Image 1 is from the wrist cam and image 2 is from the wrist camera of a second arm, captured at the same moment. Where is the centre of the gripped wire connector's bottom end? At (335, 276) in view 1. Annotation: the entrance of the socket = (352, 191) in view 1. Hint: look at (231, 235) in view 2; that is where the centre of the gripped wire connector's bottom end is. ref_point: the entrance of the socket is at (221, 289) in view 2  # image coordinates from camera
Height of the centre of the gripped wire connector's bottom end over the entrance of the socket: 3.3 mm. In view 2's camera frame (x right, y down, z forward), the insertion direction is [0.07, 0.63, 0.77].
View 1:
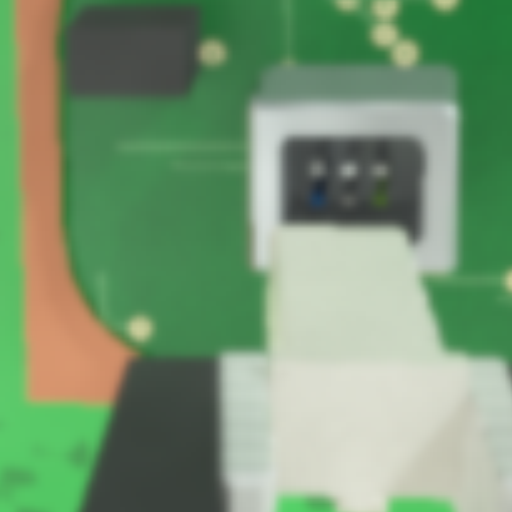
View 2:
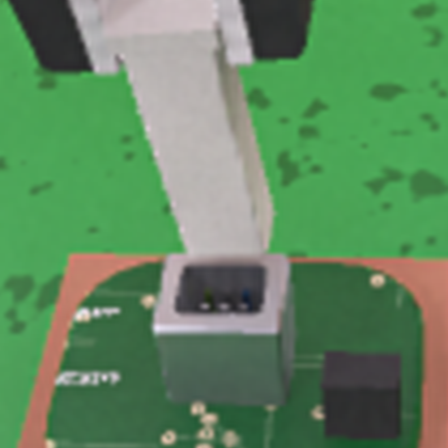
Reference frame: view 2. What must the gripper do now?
Tilt the gripped wire connector's back end 6° right, pivoting on its tip. Twist it 2° counterclockwise, as seen from its back end. Move the gripped wire connector 1.9 mm left and 4.3 mm towards the camera. Then guide it straight in.

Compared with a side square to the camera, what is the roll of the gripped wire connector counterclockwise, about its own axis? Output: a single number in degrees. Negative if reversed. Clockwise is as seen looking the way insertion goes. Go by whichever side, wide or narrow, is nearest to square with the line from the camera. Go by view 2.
-20
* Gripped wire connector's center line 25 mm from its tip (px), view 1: (362, 410)
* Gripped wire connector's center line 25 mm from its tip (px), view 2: (174, 37)
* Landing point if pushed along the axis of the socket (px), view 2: (234, 257)
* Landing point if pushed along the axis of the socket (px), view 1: (338, 261)

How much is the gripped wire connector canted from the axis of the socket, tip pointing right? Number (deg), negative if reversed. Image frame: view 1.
-6
